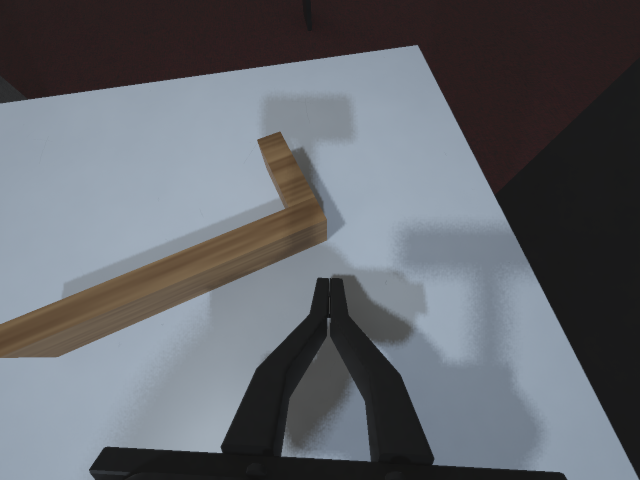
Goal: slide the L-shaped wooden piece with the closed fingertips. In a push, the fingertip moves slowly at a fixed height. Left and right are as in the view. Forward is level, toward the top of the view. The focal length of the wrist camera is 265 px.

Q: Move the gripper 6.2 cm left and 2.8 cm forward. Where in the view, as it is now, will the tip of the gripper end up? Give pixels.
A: [225, 242]

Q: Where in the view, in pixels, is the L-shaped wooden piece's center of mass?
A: [214, 250]

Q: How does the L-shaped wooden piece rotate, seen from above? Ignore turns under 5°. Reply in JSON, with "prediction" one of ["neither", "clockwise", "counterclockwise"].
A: {"prediction": "counterclockwise"}
